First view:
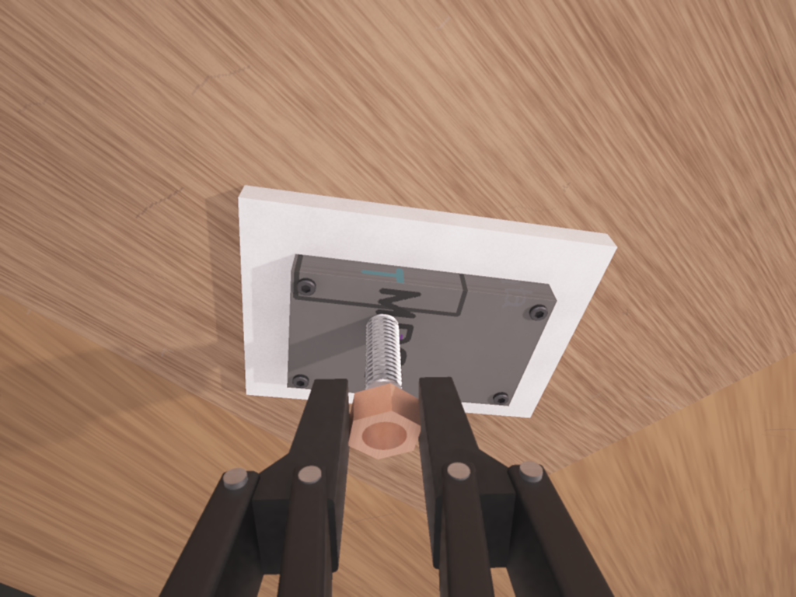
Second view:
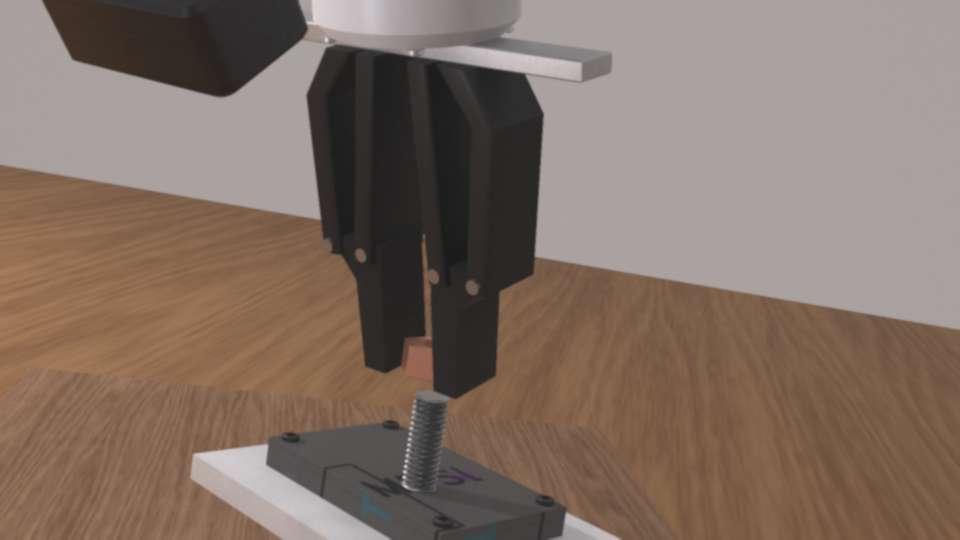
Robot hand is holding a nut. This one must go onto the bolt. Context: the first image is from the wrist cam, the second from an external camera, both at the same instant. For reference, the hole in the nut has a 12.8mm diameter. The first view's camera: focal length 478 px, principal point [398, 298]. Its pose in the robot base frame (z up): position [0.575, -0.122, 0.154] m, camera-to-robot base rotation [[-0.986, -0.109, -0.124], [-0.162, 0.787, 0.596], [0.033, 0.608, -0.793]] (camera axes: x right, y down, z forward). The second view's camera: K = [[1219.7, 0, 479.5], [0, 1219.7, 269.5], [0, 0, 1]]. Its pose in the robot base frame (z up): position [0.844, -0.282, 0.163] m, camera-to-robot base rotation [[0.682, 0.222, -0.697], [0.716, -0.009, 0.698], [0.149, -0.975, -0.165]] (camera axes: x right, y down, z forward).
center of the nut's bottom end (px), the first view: [383, 407]
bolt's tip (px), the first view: [383, 392]
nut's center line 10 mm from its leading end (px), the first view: [384, 435]
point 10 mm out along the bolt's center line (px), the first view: [383, 418]
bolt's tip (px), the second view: [432, 395]
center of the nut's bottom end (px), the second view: [431, 374]
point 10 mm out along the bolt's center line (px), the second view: [436, 366]
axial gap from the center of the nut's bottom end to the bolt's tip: 7.7 mm
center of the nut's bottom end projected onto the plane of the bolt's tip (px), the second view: [428, 396]
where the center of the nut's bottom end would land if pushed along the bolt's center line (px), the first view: [383, 388]

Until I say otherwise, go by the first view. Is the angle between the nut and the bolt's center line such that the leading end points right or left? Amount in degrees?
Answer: 1° left

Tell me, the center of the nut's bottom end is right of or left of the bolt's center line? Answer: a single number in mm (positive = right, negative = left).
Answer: 0.0

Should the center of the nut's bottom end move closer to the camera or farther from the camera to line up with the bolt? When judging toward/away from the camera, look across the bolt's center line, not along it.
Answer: farther

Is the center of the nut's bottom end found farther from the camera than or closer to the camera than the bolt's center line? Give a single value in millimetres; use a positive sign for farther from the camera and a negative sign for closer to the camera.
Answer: -2.1
